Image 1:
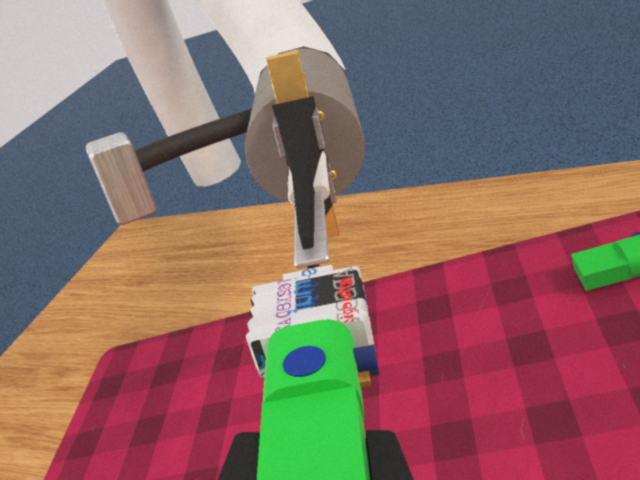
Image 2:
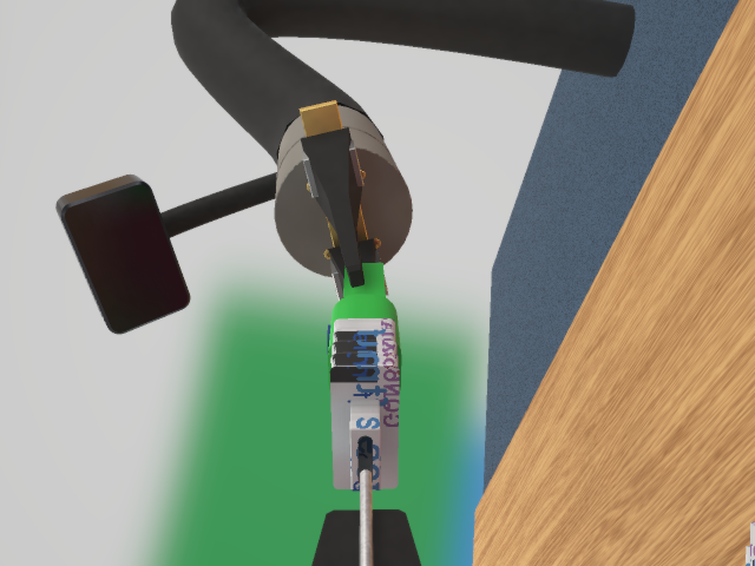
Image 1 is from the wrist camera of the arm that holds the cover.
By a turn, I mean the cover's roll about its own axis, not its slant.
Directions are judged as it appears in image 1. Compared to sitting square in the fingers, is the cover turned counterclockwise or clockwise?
counterclockwise
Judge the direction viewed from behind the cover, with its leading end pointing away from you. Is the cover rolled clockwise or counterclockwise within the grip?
counterclockwise
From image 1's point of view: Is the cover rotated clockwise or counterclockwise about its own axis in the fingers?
counterclockwise
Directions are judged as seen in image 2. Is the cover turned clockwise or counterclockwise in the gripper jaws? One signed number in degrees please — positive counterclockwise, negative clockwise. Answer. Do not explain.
-12
